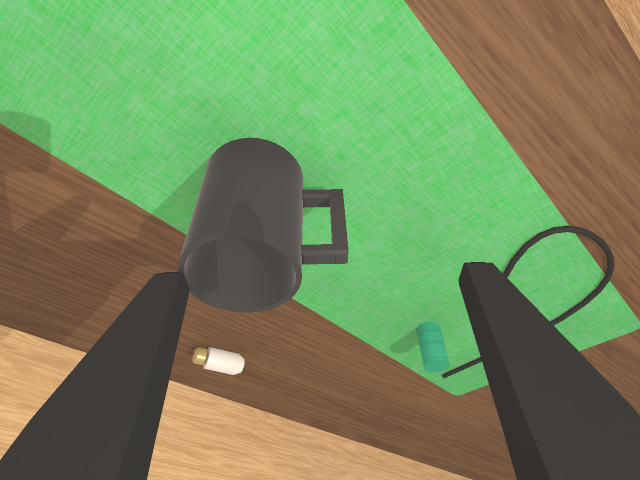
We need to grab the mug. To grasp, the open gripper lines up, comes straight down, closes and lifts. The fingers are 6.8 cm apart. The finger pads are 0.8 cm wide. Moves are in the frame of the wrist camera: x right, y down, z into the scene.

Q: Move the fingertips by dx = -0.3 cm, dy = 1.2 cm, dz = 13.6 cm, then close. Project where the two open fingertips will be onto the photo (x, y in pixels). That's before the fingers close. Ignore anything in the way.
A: (257, 278) and (376, 274)

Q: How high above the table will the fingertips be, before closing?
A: 9.5 cm

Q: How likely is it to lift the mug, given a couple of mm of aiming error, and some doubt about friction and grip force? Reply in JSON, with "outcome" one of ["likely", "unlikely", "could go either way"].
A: {"outcome": "unlikely"}

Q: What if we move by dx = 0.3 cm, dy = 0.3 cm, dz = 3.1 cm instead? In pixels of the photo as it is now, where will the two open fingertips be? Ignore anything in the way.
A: (224, 279) and (437, 272)

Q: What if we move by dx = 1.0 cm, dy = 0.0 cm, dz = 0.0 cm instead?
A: (227, 280) and (503, 271)

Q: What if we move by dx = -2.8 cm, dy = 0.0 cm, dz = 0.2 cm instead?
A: (79, 279) and (348, 270)

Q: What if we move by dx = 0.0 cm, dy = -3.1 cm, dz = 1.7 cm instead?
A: (204, 168) and (441, 160)
